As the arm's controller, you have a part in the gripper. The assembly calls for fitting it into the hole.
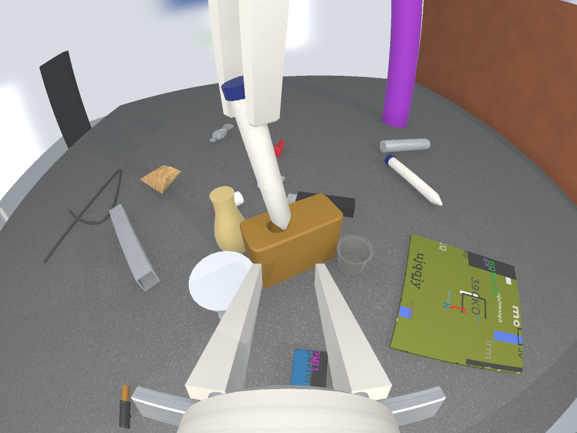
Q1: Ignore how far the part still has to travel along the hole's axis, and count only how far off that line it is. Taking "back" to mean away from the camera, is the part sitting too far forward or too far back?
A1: too far forward
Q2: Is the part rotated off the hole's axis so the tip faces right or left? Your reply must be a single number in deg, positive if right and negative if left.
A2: 9.0
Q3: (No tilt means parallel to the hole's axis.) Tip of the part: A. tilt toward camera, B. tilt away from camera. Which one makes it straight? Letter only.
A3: A
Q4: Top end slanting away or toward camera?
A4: toward
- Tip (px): x=284, y=228
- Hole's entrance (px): x=277, y=224
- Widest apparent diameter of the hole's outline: 20 px
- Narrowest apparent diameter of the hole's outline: 14 px
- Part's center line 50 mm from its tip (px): x=268, y=177
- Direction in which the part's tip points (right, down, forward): [0.18, 0.65, 0.74]
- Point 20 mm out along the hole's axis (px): x=275, y=204
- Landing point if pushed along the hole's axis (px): x=284, y=228
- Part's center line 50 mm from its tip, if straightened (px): x=281, y=172
